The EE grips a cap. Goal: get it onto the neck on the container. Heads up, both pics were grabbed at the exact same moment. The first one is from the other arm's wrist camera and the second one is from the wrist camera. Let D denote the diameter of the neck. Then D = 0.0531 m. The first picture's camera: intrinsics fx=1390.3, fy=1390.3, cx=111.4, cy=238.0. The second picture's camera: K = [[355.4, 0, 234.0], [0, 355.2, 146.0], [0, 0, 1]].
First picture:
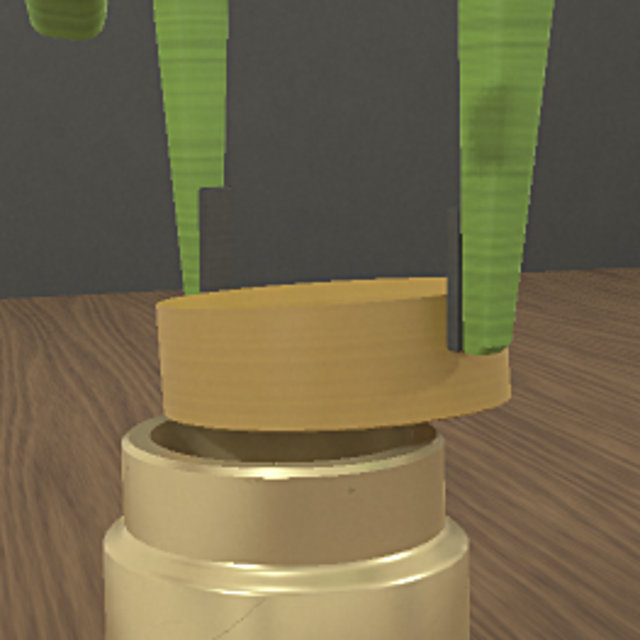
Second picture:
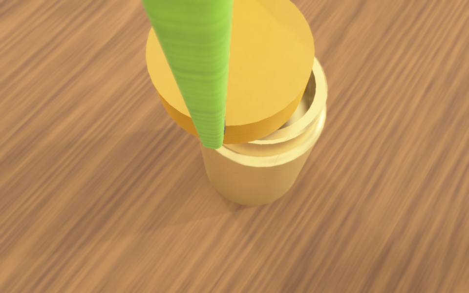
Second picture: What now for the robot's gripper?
Swing the cap's rear end 4 degrees away from the camera, pivoting on its lower end. Shift the cap 13 mm right and 1 mm toward the camera. Then push it straight on.
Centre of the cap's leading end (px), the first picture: [334, 402]
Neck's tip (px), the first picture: [280, 431]
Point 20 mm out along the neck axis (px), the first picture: [277, 312]
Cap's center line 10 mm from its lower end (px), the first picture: [330, 344]
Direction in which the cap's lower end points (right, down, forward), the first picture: [0.07, 1.00, 0.02]
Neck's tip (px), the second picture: [262, 82]
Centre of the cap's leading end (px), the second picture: [231, 74]
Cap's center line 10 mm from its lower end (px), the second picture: [230, 61]
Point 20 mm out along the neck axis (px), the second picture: [266, 51]
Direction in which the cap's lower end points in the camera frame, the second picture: [0.01, 0.31, 0.95]
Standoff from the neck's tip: 3 mm
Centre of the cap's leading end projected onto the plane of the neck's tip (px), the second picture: [231, 79]
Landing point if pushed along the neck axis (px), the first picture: [334, 420]
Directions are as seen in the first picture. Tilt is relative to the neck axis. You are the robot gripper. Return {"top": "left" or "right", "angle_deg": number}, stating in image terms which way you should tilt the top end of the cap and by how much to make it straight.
{"top": "right", "angle_deg": 3}
